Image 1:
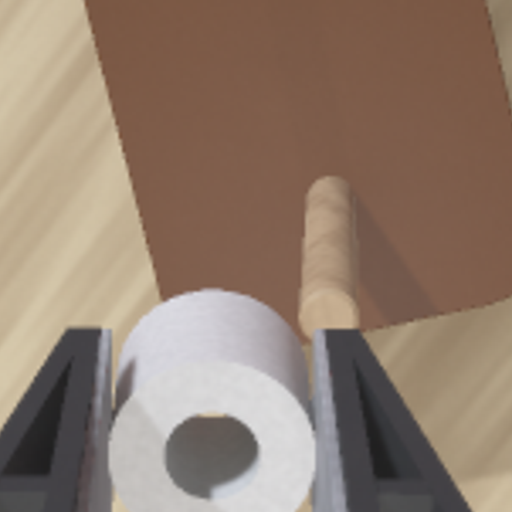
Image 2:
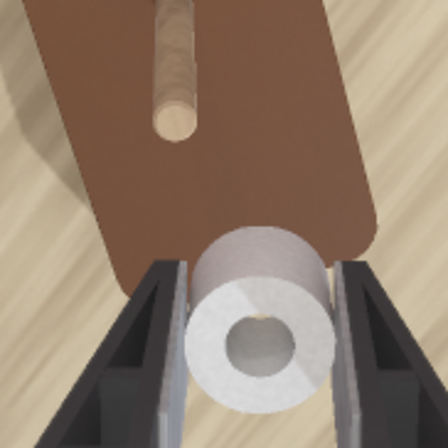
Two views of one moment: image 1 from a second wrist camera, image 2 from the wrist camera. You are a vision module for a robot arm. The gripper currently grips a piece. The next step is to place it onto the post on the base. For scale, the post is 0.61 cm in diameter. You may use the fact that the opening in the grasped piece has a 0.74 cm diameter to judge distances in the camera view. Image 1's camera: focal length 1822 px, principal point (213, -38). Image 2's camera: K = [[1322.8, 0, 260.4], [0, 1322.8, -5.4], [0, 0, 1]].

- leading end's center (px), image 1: (212, 377)
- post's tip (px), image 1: (329, 319)
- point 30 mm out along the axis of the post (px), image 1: (327, 435)
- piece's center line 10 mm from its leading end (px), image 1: (212, 436)
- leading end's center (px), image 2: (260, 289)
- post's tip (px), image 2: (174, 122)
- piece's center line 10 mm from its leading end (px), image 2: (259, 331)
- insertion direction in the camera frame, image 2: [-0.06, -0.35, 0.94]
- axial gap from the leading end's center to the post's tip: 32.2 mm
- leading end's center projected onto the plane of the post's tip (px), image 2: (245, 158)
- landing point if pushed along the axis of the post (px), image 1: (234, 262)
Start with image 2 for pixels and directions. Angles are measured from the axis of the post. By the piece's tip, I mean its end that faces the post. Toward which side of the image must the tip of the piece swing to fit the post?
Left
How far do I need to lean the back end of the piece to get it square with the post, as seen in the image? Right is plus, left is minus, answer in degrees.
3°
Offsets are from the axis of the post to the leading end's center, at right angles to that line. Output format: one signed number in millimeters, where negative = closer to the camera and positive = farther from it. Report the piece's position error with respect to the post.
6.1
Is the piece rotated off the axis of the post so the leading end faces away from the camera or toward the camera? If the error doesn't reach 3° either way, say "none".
away
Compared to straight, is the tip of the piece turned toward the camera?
No
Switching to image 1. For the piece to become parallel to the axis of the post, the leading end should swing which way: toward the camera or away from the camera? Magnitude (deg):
away, 6°
